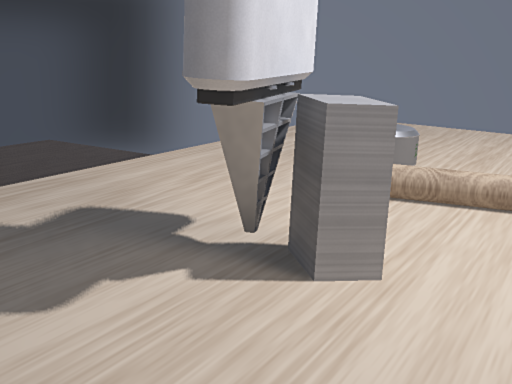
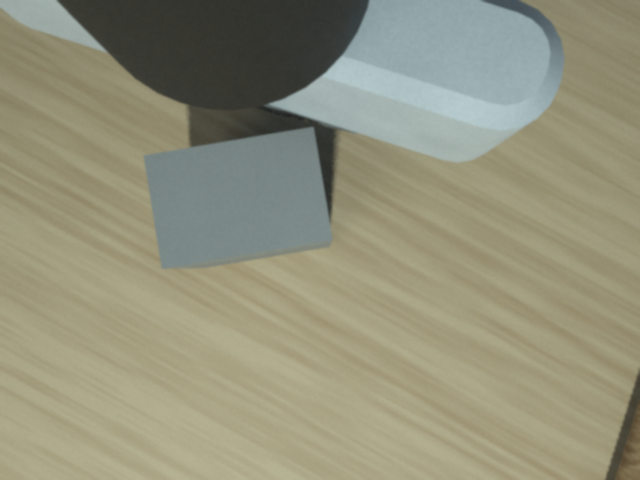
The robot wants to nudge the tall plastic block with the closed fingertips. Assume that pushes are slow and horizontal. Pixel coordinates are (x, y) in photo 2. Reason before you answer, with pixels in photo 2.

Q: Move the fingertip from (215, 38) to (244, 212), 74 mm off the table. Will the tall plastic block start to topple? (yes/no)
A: Center of mass: (250, 208)
The push is 74 mm up, and the edge of the base is 16 mm past the center of mass.
Tipping takes table friction over about 0.2, and most tables have more.
Answer: yes
